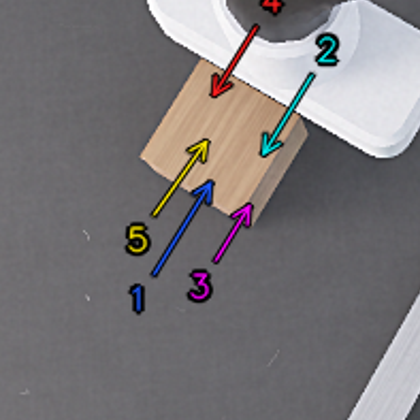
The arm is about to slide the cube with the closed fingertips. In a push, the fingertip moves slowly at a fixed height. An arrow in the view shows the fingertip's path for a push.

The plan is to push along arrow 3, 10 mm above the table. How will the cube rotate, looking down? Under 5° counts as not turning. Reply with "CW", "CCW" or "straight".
CCW
